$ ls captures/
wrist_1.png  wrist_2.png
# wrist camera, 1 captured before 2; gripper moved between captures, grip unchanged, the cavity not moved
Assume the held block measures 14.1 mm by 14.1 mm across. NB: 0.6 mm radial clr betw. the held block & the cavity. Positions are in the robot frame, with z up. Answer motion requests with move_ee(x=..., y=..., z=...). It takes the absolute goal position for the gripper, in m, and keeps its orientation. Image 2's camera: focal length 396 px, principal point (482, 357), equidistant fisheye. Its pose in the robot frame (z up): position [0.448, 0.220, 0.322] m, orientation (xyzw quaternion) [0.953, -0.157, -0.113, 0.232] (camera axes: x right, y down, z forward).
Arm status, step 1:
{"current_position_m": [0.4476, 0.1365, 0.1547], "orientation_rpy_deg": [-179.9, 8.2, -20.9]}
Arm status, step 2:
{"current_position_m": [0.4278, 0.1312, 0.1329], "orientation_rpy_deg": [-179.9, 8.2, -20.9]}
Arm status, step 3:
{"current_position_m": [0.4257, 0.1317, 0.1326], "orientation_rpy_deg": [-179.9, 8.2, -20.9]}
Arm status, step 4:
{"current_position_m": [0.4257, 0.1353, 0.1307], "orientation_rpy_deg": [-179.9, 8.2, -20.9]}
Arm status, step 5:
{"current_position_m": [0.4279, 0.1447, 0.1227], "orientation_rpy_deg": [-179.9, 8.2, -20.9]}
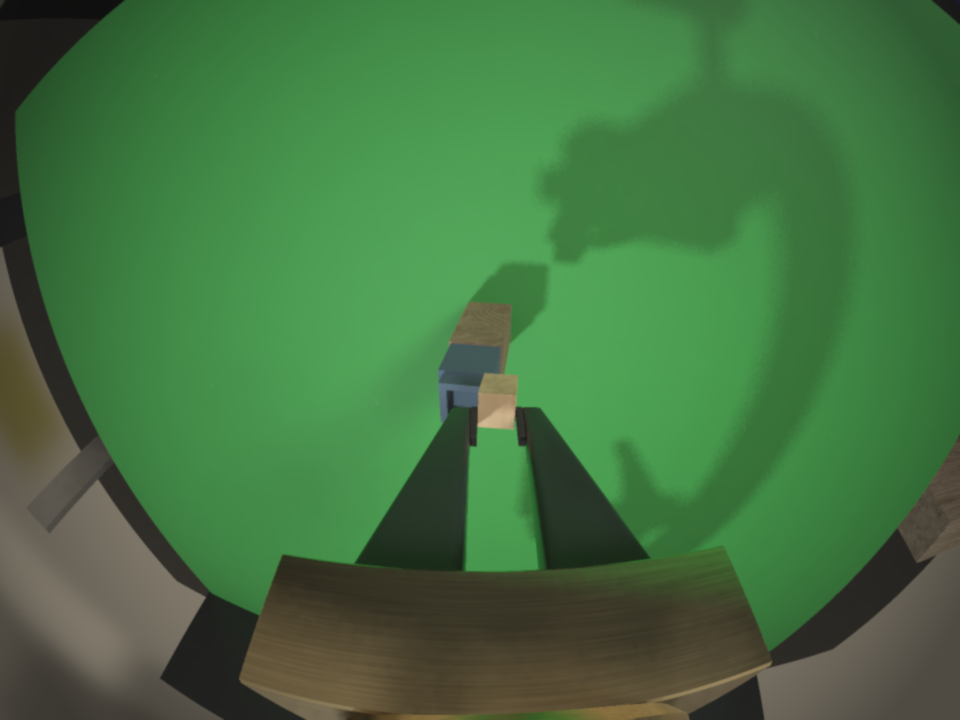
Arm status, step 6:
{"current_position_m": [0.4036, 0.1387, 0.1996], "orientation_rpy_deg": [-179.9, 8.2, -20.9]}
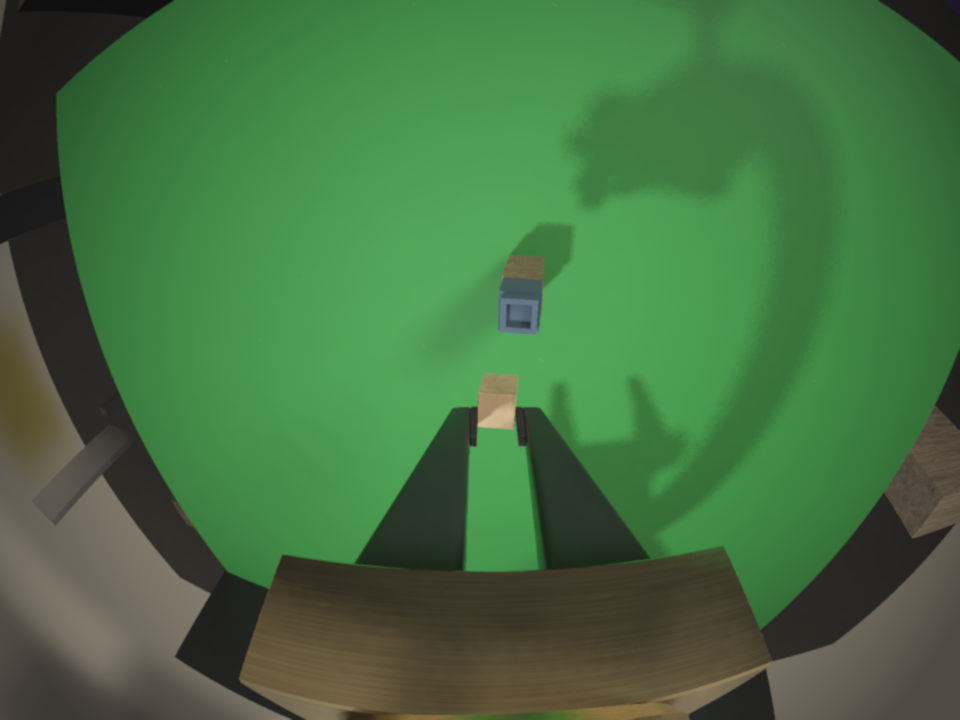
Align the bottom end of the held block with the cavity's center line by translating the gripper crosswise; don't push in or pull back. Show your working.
Now at [0.4036, 0.1387, 0.1996]
Move by [0.0013, -0.0029, 0.0000]
x: 0.4036 + 0.0013 = 0.4049
y: 0.1387 - 0.0029 = 0.1358
z: 0.1996 + 0.0000 = 0.1996
Final answer: move_ee(x=0.4049, y=0.1358, z=0.1996)
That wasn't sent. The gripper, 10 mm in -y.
move_ee(x=0.4036, y=0.1287, z=0.1996)
